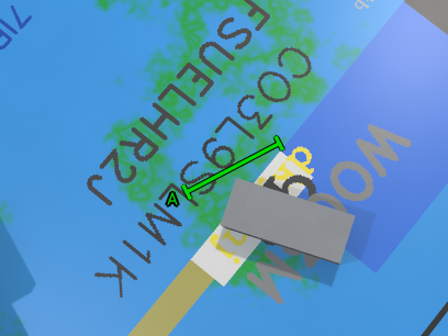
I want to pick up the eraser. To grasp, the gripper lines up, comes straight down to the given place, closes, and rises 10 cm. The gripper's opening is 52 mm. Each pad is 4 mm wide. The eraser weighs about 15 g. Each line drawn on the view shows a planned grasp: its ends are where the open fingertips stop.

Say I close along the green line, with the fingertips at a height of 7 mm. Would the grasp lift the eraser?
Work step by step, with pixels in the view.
Open fingertips: (186, 192) and (279, 143)
Way in: clear.
Between the pads: nothing. They close 5 mm to the side of it.
Answer: No.
